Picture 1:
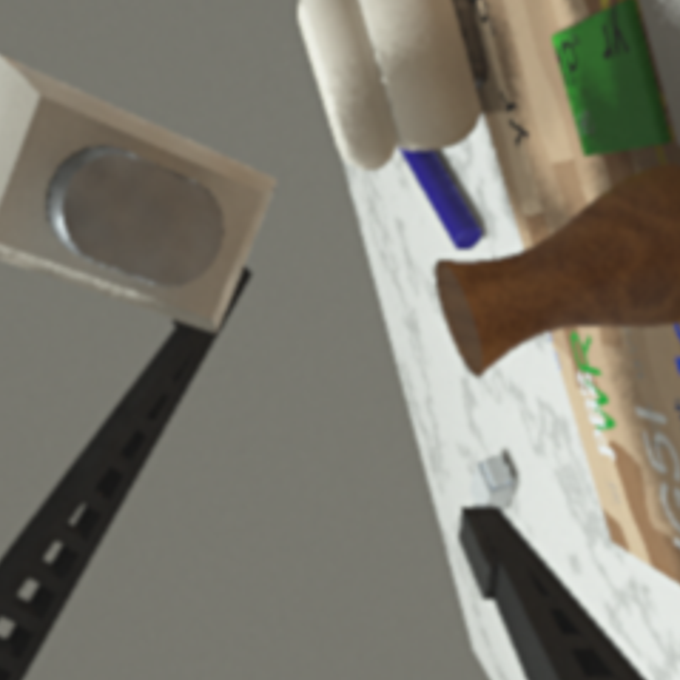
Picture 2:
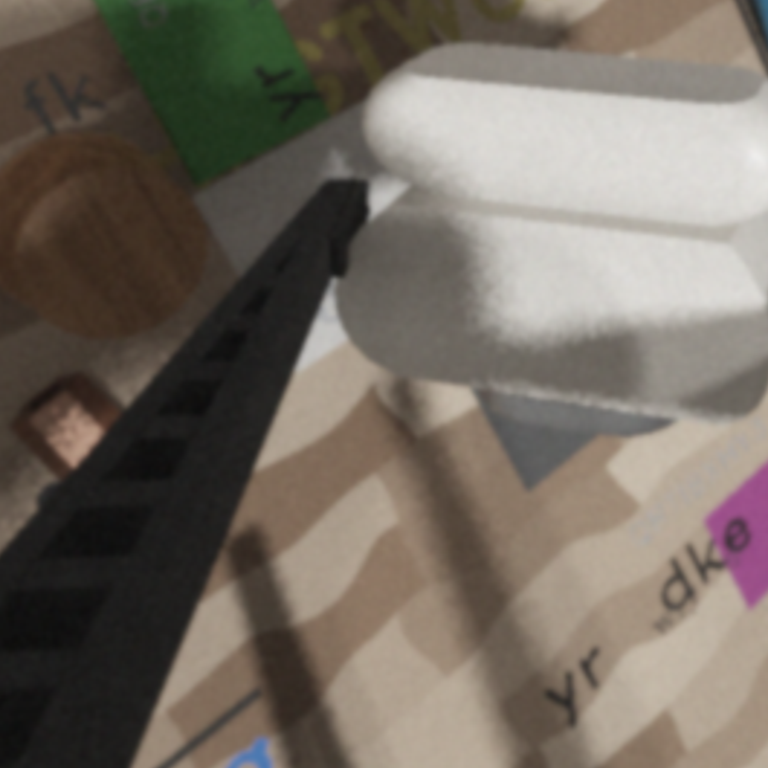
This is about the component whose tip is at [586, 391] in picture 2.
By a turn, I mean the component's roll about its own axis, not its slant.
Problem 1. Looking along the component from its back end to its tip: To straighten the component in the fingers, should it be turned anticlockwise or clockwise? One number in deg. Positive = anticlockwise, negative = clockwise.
17.1
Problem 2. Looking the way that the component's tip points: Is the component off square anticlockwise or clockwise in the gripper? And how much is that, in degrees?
17.1° clockwise
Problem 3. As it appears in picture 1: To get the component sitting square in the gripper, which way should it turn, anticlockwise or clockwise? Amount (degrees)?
17.1° clockwise
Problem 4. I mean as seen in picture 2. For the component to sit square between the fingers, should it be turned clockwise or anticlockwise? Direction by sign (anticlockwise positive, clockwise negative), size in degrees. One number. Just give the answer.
17.1
